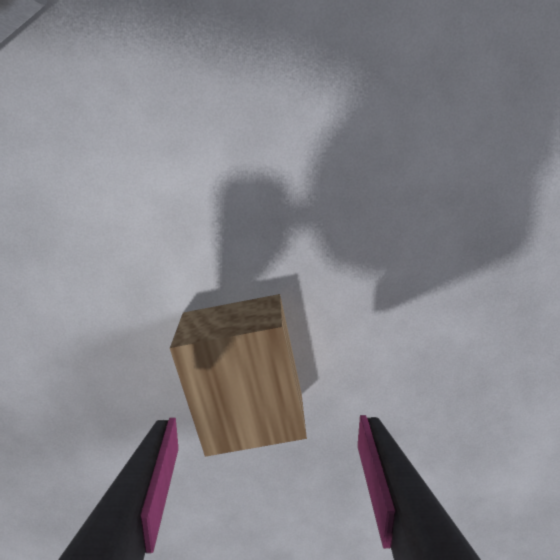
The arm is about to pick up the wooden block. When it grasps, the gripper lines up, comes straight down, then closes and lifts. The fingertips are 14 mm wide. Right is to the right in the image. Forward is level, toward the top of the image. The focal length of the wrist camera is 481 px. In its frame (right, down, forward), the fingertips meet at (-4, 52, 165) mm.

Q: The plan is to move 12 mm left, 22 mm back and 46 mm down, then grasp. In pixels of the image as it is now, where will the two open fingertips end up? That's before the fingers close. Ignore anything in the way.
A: (172, 404) and (311, 403)

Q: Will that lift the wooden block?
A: Yes.

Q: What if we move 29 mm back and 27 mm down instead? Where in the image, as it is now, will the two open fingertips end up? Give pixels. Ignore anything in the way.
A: (194, 446) and (342, 444)

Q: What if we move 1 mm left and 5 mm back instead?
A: (175, 444) and (354, 442)

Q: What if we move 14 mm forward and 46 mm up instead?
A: (140, 514) and (394, 509)

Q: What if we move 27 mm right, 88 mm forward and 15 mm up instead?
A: (247, 183) and (497, 183)

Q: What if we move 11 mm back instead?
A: (179, 457) and (356, 455)

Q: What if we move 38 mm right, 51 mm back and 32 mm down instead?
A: (285, 475) and (423, 473)

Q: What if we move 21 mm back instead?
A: (182, 479) and (354, 476)
